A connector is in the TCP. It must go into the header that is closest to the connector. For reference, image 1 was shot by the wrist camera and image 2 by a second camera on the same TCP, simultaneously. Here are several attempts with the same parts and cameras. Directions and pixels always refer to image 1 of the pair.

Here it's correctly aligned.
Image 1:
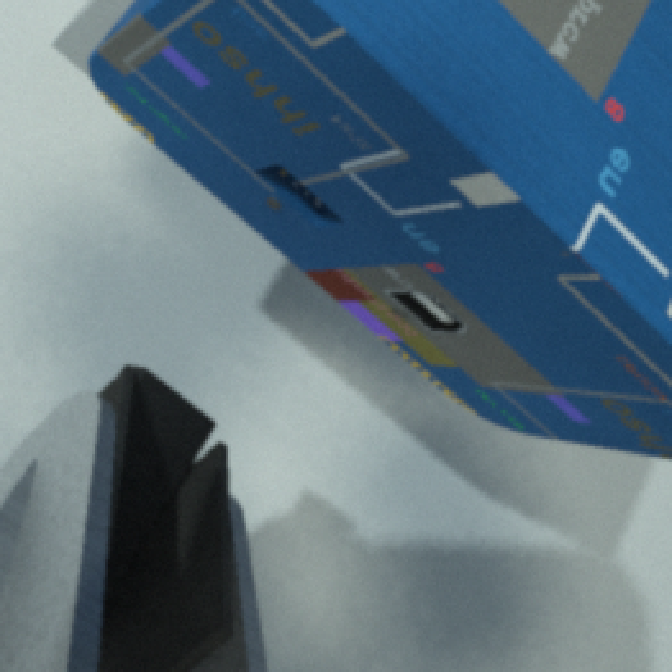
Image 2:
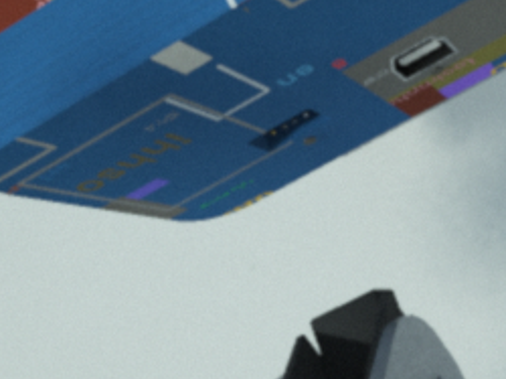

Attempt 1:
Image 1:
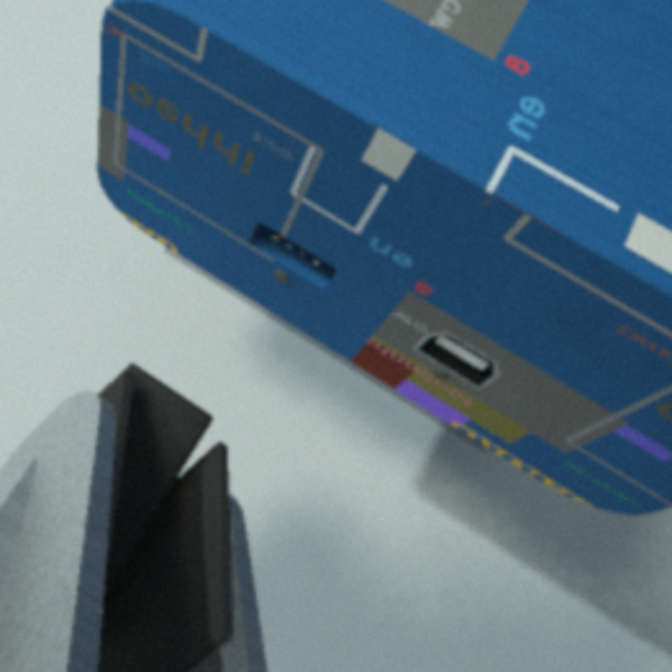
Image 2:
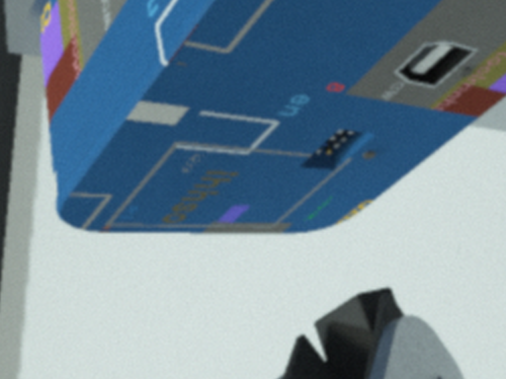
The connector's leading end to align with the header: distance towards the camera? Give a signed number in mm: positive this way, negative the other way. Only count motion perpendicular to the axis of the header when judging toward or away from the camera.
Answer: -2.1

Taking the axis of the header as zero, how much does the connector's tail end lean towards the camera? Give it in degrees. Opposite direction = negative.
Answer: -7

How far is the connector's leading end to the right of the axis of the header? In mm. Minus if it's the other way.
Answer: -3.1

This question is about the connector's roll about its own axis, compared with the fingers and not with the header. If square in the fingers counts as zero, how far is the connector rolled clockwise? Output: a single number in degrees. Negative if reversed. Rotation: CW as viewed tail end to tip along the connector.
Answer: -24
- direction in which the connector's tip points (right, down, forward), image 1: [0.54, -0.76, 0.36]
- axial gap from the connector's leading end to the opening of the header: 23.4 mm
